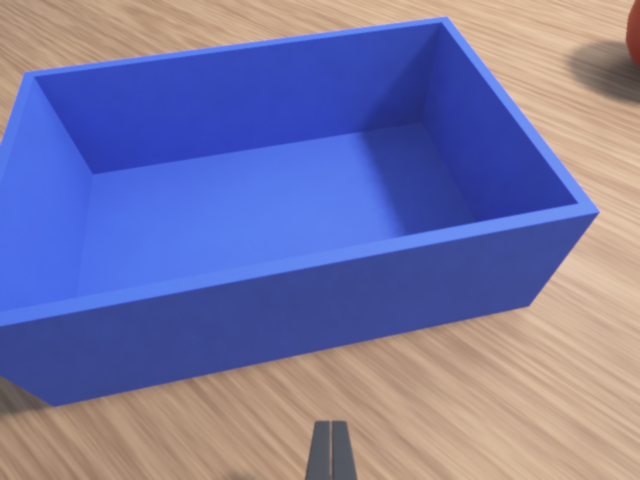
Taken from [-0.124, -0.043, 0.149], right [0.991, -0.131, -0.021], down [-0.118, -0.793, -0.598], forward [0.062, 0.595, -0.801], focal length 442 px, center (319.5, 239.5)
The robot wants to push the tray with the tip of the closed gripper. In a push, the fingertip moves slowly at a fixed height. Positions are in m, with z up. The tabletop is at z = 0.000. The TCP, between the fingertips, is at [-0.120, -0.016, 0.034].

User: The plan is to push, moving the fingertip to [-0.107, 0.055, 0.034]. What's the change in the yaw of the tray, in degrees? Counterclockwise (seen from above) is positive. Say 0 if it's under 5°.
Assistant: 13

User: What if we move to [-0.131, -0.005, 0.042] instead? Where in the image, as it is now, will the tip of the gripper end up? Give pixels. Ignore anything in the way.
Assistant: [280, 379]

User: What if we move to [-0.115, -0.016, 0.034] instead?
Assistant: [350, 425]

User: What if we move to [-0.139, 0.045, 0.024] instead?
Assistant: [250, 258]

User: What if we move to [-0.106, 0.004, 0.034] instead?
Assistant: [370, 345]

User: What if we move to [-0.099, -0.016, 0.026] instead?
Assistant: [410, 424]
